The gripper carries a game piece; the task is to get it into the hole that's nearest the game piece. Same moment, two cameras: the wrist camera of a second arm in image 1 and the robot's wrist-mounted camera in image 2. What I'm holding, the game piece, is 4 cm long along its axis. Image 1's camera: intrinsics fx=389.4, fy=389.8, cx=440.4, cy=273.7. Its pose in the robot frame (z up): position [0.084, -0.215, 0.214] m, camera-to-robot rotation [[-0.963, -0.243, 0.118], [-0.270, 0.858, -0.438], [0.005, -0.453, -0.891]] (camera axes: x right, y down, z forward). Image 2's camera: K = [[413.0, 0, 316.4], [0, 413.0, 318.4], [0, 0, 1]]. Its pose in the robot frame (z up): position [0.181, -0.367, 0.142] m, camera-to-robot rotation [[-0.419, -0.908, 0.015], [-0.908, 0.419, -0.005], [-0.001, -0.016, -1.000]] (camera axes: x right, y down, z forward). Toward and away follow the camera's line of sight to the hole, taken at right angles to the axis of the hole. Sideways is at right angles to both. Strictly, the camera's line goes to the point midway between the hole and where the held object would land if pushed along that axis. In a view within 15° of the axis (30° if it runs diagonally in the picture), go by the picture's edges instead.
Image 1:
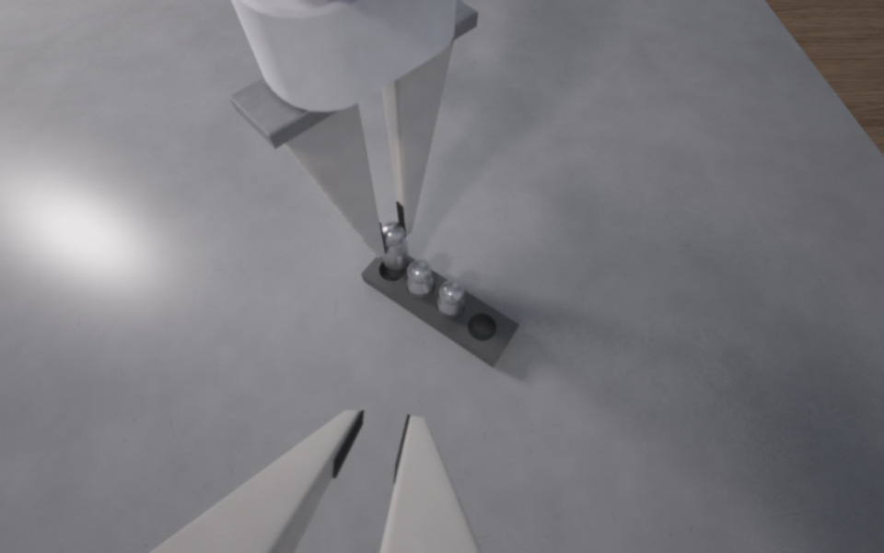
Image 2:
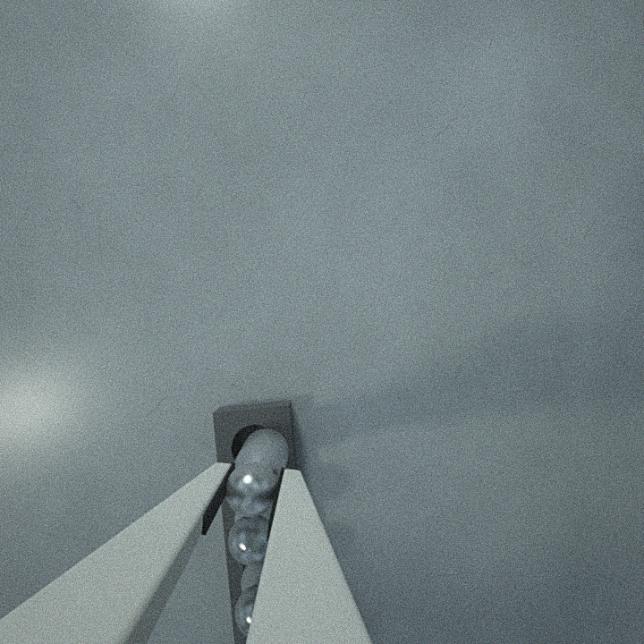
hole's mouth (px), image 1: (392, 269)

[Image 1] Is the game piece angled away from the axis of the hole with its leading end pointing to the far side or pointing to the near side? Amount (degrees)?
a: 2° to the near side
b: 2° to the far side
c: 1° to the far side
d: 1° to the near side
b

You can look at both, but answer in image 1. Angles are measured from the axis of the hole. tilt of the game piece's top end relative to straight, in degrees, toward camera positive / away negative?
+2°

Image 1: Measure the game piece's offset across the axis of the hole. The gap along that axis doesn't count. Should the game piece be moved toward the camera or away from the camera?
toward the camera

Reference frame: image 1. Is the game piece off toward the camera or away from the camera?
away from the camera
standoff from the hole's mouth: 6 mm
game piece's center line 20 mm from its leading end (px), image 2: (258, 472)
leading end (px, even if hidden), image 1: (396, 259)
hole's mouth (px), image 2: (254, 448)
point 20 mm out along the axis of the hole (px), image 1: (389, 254)
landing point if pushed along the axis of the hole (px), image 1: (396, 263)
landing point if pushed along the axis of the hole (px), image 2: (268, 446)
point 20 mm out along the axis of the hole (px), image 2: (245, 465)
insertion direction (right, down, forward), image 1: [0.00, 0.45, 0.89]
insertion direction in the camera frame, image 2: [0.00, 0.02, 1.00]
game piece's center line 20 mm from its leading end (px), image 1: (393, 244)
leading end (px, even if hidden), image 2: (266, 450)
